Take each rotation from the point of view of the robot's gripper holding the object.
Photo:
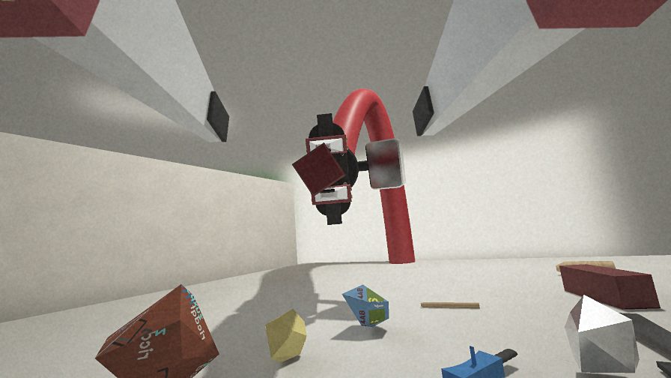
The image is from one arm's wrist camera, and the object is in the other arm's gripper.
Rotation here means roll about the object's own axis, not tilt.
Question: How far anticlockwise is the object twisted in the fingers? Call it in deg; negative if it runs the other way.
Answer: -28
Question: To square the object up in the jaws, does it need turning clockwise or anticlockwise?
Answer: Anticlockwise
